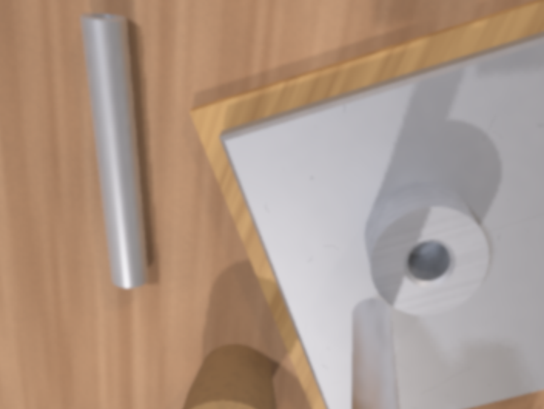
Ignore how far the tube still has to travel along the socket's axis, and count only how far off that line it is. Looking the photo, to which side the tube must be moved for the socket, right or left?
Right
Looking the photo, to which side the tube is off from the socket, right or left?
Left
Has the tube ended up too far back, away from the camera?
Yes
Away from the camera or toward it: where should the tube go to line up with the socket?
Toward it
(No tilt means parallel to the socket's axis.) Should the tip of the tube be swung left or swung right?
It should be swung left.
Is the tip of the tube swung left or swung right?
It's swung right.
